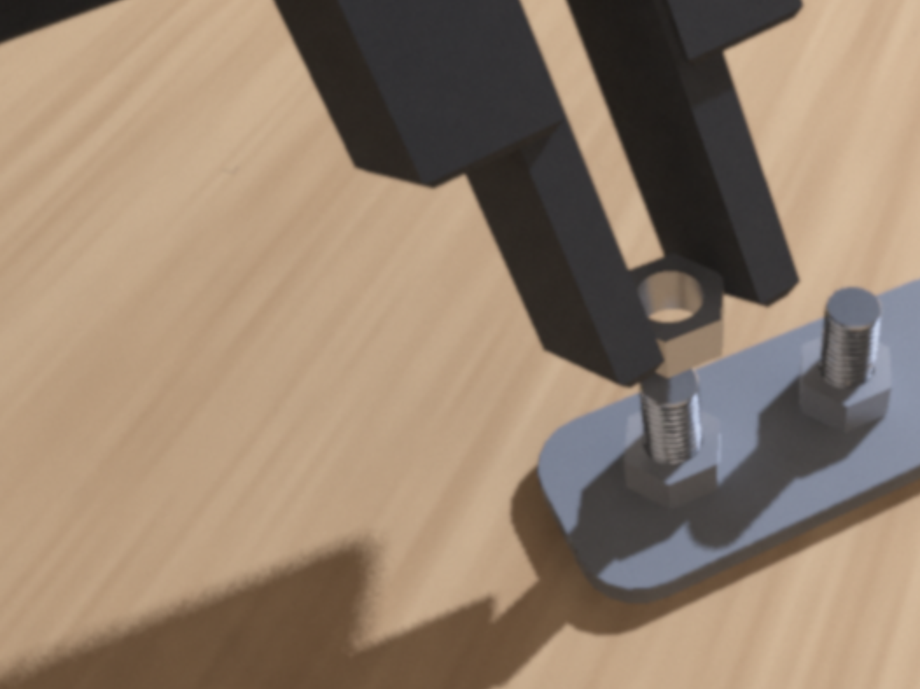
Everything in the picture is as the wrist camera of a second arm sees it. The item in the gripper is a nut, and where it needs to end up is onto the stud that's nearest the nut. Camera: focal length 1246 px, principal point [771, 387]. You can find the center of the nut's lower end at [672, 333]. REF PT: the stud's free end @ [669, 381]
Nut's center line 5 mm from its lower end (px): [670, 306]
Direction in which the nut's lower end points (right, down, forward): [-0.01, 0.63, 0.78]
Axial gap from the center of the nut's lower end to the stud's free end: 8.5 mm
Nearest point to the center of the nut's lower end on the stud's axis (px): [666, 340]
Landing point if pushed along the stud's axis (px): [674, 375]
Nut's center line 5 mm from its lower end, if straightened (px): [670, 307]
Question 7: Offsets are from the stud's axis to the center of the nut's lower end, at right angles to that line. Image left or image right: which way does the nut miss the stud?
Image right
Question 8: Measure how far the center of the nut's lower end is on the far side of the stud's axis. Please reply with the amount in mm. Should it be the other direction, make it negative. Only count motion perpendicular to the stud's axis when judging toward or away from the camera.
1.0
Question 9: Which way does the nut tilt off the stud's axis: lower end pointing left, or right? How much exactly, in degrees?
Right, 1°
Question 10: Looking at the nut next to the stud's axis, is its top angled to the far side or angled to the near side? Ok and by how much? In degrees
Far side, 2°
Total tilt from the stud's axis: 2°
